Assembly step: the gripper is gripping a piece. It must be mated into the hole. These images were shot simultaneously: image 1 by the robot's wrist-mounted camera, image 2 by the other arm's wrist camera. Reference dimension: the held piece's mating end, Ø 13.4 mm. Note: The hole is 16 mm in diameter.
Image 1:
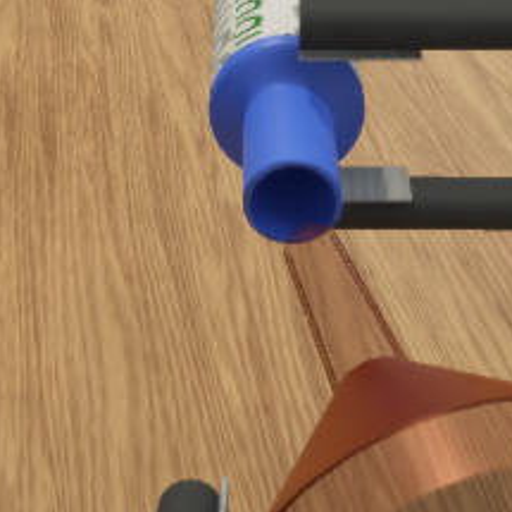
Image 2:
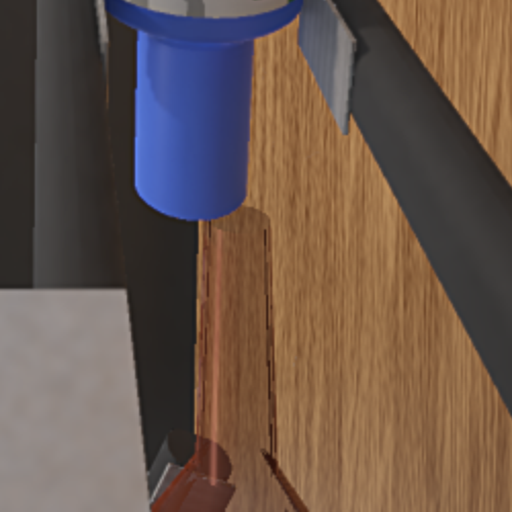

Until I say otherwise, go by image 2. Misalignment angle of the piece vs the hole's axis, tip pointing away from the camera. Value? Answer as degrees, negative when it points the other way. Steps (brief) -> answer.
Tip at (237, 218)
30 mm back along its center line: (236, 400)
If it were straight, that would be at (230, 373)
The difference has a component of 29.4 px nearer to the camera
At about 4.81 px/mm, that's 29.4 / 4.81 = 6.1 mm
Its back end leans asin(6.1 / 30) = 12° that way, so its tip points further from the camera
Answer: 12

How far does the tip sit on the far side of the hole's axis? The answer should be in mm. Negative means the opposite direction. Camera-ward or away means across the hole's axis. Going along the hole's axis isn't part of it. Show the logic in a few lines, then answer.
Image 2: tip at (237, 218), hole at (190, 185)
Image 1: tip at (311, 247), hole at (292, 203)
Let g be the gap along the axis, d the offset away from image 2's camera, and s the offset to the right in image 2
s ≈ 7.9 mm
In image 2 it looks 4.2 mm out along the axis: 0.83 g - 0.56 d + 0.02 s = 4.2
In image 1 it looks 3.0 mm across the axis (right is positive): -0.99 d + 0.14 s = 3.0
Solving: g = 3.6 mm, d = -1.9 mm
Answer: -1.9

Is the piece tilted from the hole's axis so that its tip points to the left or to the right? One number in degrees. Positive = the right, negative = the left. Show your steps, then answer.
Tip at (237, 218)
30 mm back along its center line: (236, 400)
If it were straight, that would be at (230, 373)
The difference has a component of 6.6 px to the right
At about 6.13 px/mm, that's 6.6 / 6.13 = 1.1 mm
Its back end leans asin(1.1 / 30) = 2° that way, so its tip points to the left
Answer: -2
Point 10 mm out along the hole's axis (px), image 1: (294, 234)
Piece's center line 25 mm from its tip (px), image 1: (349, 329)
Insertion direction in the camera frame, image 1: [-0.02, -0.57, 0.82]
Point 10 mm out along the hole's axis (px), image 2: (188, 238)
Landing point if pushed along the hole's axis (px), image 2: (238, 198)
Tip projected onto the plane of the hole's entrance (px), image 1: (310, 236)
